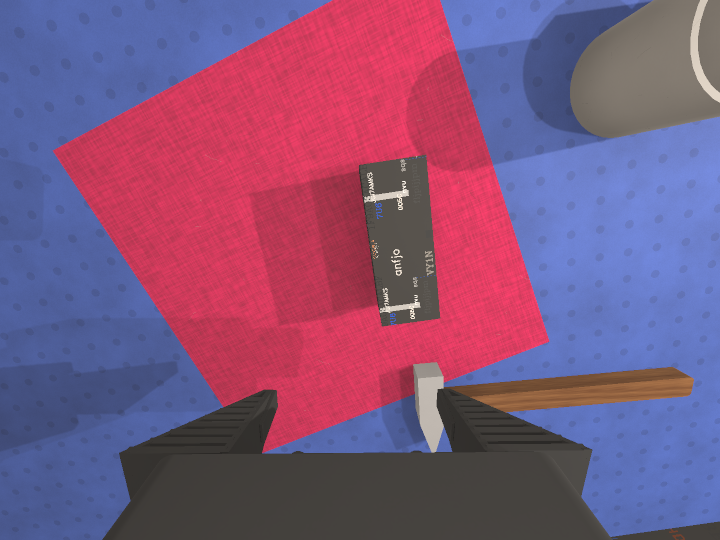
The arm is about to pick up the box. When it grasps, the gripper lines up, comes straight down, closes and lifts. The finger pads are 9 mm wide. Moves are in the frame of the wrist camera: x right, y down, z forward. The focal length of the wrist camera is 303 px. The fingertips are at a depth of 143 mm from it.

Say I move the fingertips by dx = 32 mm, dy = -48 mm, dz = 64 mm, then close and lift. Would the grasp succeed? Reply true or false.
true

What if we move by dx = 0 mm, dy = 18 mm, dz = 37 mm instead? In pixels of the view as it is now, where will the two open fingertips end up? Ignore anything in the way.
(294, 402) and (421, 401)

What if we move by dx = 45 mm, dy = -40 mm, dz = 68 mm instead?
(368, 298) and (475, 298)

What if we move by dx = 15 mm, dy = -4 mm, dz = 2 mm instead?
(309, 387) and (465, 387)

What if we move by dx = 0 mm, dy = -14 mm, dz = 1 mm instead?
(278, 367) and (435, 366)

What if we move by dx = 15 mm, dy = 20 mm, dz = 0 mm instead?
(309, 440) and (467, 439)

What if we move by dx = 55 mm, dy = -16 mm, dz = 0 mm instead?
(394, 363) and (552, 362)

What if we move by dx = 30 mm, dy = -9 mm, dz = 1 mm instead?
(342, 378) and (500, 377)
